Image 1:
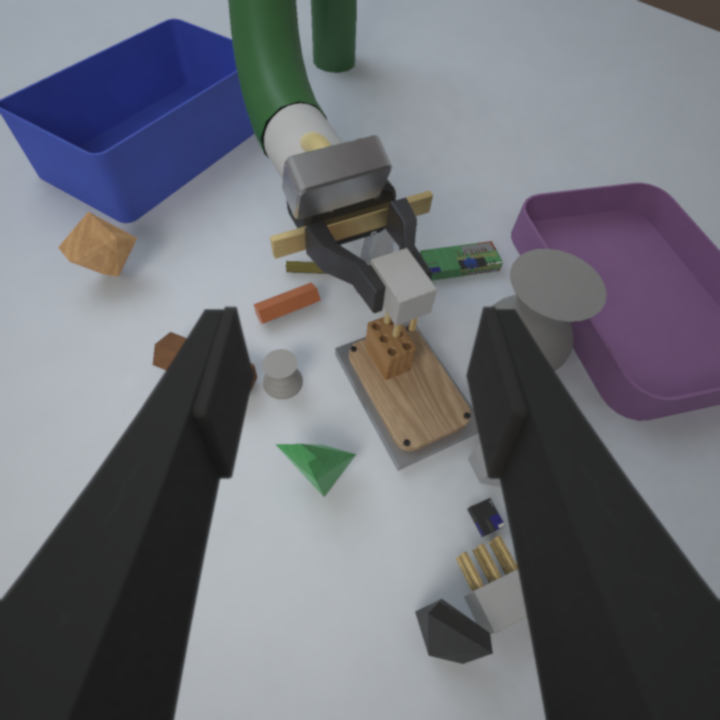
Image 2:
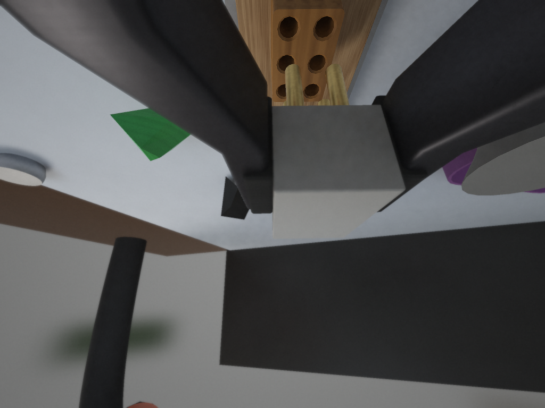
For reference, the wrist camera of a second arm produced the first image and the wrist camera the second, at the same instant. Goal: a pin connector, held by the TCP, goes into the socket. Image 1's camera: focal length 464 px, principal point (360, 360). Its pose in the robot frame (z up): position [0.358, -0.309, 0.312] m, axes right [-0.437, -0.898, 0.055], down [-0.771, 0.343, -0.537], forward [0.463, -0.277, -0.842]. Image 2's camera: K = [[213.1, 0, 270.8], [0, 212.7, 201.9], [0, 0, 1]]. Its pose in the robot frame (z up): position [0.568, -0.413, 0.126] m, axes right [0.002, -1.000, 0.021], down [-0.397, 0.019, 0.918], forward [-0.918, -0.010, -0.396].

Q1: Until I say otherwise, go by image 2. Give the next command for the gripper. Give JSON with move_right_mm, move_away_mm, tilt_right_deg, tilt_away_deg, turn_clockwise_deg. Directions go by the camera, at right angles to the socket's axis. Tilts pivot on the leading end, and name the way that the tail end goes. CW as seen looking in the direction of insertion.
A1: {"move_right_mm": 0.0, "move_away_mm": -0.4, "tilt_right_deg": 0, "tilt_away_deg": 0, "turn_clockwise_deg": 0}
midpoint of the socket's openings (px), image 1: (391, 335)
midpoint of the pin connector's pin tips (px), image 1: (395, 318)
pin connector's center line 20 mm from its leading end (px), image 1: (399, 298)
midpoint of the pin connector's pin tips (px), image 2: (306, 104)
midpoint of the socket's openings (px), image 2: (302, 64)
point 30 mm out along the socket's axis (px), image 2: (309, 124)
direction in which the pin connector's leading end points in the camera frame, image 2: [-0.02, -0.92, 0.40]
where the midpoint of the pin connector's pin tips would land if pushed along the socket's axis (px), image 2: (302, 65)
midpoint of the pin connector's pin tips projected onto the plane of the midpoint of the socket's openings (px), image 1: (392, 336)
